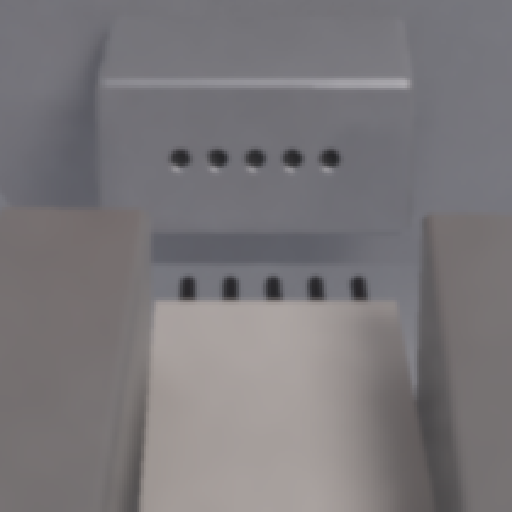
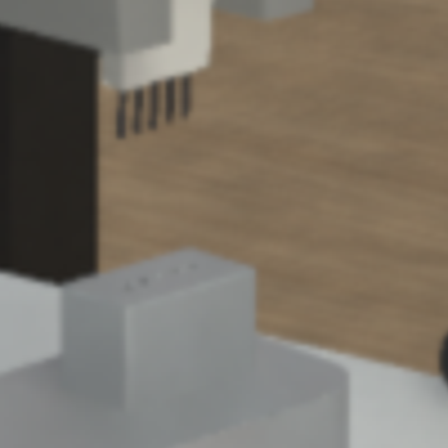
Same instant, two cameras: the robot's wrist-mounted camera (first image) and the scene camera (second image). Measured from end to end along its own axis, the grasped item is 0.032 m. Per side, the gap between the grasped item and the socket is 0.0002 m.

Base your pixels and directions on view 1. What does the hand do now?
Swing the grasped item's rear end 4 deg further from the camera, pivoting on its tip. Move the grasped item 1.3 mm to the left. Then push it straight in.
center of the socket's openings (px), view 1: [255, 160]
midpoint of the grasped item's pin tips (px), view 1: [273, 283]
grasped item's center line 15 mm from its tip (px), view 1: [279, 398]
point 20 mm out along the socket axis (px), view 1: [251, 299]
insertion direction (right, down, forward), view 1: [-0.01, -0.26, 0.97]
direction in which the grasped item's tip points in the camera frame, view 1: [-0.03, -0.19, 0.98]
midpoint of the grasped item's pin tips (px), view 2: [153, 127]
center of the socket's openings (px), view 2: [158, 276]
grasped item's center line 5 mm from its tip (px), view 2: [154, 86]
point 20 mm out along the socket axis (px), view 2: [160, 109]
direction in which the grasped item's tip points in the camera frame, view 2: [-0.05, 0.91, 0.42]
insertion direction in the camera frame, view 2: [-0.02, 0.93, 0.36]
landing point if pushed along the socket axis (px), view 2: [151, 279]
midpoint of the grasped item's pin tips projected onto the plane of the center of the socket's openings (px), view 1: [274, 159]

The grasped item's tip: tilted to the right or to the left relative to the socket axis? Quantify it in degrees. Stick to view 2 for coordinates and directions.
left, 2 deg

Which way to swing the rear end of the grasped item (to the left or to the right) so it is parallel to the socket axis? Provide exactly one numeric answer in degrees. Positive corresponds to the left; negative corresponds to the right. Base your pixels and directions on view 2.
2

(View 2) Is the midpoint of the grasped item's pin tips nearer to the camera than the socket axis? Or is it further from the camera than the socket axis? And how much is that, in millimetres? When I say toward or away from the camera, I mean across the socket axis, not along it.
nearer, 1.0 mm

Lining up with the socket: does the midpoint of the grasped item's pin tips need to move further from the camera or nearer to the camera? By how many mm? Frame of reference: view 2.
further, 1.0 mm
